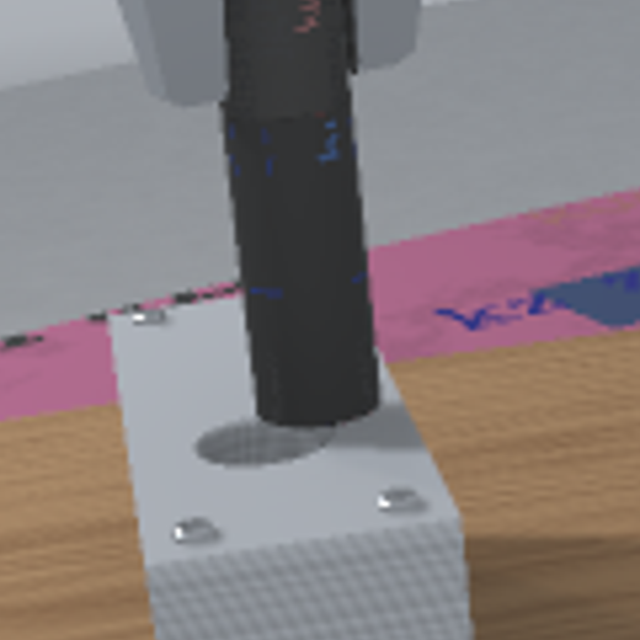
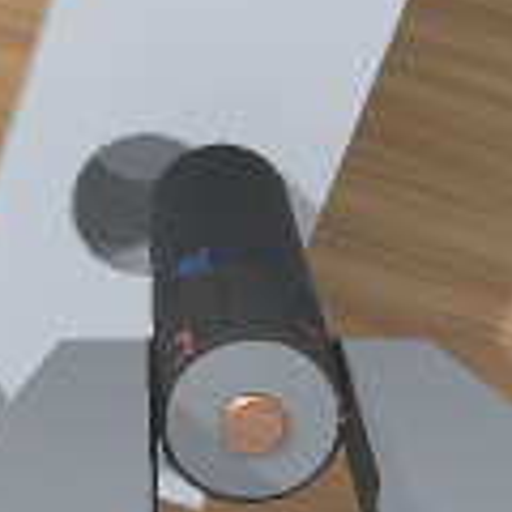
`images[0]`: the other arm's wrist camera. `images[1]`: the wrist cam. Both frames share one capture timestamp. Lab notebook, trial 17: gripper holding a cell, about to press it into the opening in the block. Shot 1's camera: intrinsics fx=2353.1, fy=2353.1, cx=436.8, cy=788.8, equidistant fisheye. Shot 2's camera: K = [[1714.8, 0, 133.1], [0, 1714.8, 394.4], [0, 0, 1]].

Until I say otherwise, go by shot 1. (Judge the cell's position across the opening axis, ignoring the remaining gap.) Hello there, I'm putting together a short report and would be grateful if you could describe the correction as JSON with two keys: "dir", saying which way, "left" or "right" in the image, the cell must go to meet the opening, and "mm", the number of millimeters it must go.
{"dir": "left", "mm": 7}
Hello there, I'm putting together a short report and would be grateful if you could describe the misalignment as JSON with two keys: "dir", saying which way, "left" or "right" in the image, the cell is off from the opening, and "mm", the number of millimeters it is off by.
{"dir": "right", "mm": 7}
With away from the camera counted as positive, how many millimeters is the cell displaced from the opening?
3 mm
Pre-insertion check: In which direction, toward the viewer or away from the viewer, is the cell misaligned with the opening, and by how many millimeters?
Away from the viewer, 3 mm
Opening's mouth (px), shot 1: [265, 439]
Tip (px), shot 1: [319, 408]
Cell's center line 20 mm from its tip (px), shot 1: [300, 239]
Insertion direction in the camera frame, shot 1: [0.09, 0.87, 0.49]
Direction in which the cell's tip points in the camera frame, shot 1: [0.08, 0.87, 0.49]
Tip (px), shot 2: [219, 211]
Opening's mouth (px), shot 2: [147, 209]
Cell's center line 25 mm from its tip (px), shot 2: [233, 300]
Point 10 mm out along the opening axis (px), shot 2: [148, 241]
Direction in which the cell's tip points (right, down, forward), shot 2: [0.00, -0.41, 0.91]
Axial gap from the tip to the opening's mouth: 2 mm
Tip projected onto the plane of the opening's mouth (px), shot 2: [218, 205]
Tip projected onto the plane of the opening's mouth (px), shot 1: [321, 423]
